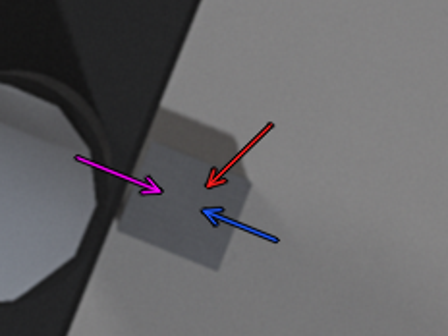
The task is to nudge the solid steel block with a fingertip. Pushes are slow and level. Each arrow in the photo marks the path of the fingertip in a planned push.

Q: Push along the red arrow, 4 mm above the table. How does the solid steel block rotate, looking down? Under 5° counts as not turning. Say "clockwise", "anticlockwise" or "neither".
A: clockwise
